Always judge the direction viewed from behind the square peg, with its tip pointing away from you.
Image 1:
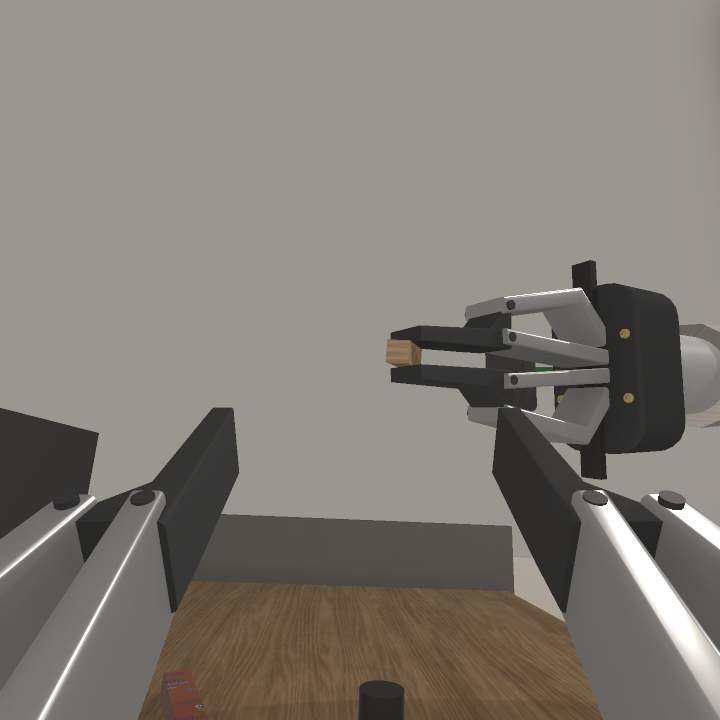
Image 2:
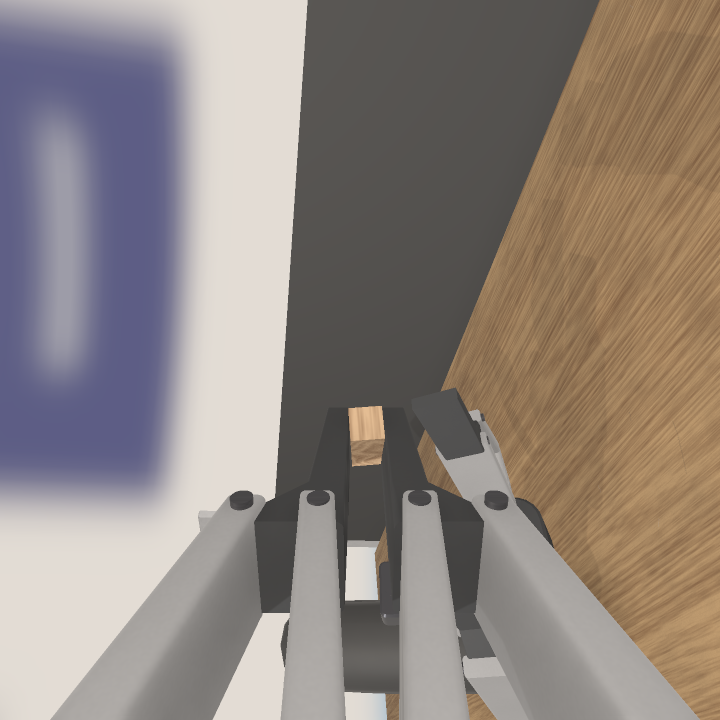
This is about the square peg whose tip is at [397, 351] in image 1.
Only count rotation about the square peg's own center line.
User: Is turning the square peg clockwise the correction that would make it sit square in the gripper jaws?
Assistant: Yes
